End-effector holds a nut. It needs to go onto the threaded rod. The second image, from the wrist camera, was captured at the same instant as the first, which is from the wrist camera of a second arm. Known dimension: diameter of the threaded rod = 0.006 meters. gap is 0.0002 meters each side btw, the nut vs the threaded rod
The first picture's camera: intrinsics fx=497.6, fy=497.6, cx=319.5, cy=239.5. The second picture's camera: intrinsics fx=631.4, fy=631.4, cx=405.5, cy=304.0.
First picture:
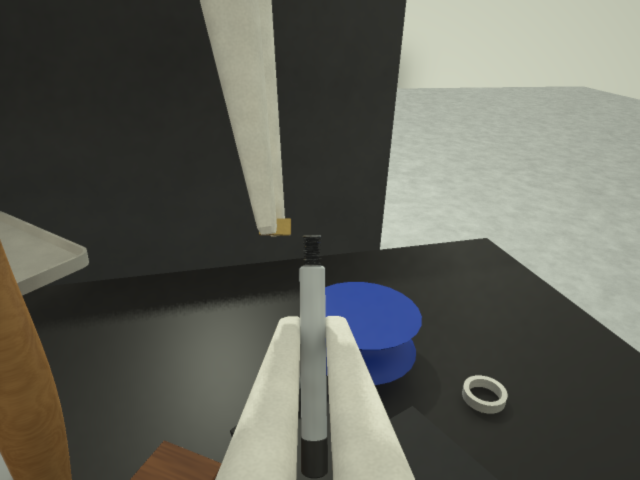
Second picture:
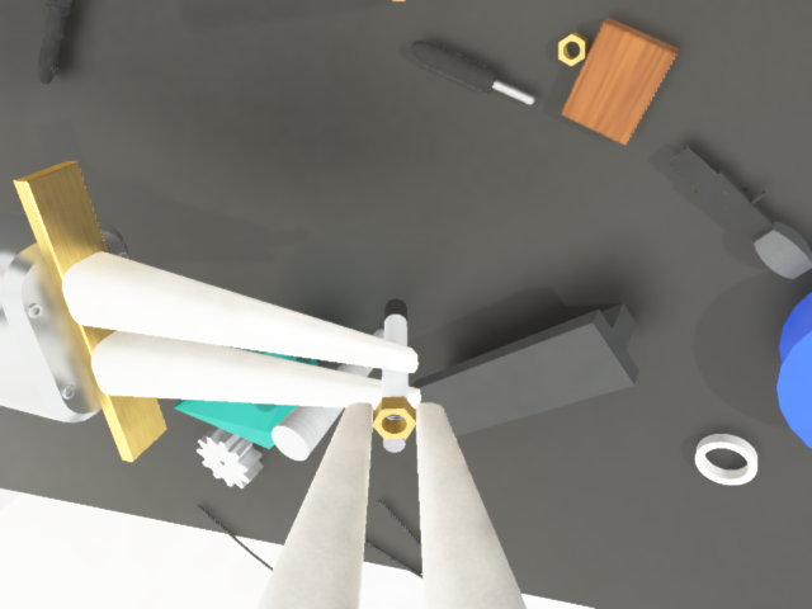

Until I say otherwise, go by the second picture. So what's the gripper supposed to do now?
Move the nut 11.4 mm away from the camera. Then push it straight on.
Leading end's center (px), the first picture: (275, 235)
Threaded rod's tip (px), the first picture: (311, 235)
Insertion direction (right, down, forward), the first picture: [0.01, 1.00, -0.03]
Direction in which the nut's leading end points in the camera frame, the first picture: [0.00, 1.00, -0.01]
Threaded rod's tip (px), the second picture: (394, 444)
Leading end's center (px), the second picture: (394, 410)
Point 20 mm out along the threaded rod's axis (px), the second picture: (393, 502)
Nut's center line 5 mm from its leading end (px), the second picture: (394, 423)
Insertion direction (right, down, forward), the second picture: [-0.01, -0.49, 0.87]
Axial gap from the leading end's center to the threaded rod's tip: 0.3 mm
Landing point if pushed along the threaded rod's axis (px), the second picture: (394, 410)
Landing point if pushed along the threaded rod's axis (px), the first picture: (275, 236)
